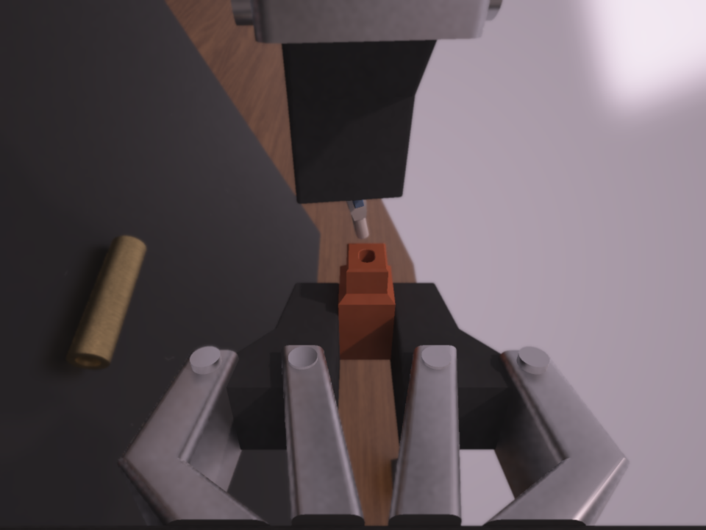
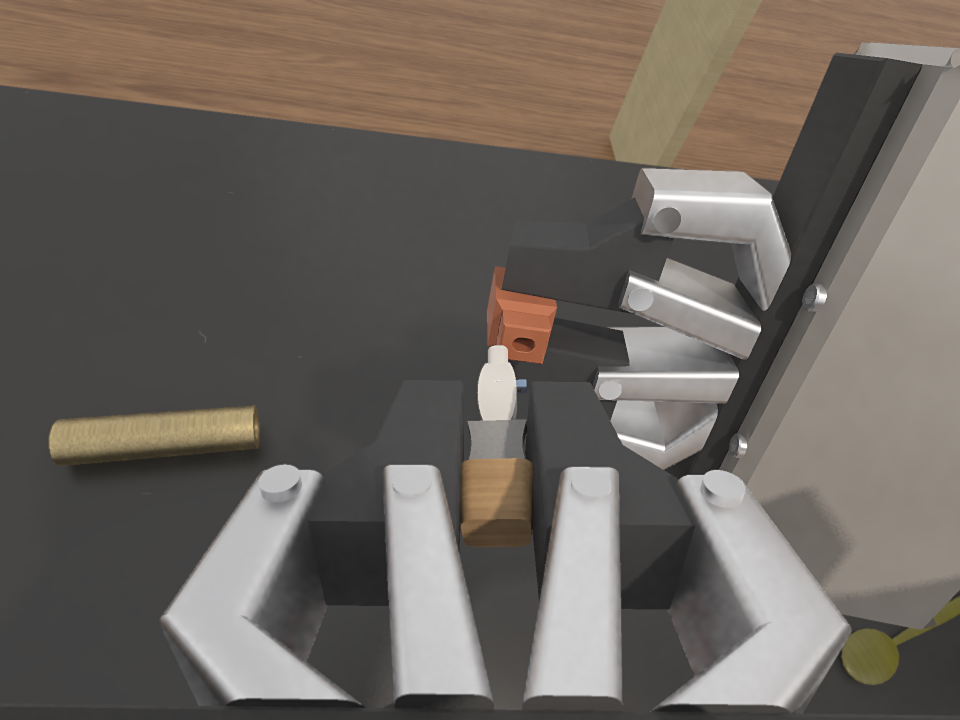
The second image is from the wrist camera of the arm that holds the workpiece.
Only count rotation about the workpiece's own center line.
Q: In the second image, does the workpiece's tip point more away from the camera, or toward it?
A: away
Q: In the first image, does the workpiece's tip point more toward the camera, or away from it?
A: away
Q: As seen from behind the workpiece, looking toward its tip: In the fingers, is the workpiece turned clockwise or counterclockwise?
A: counterclockwise
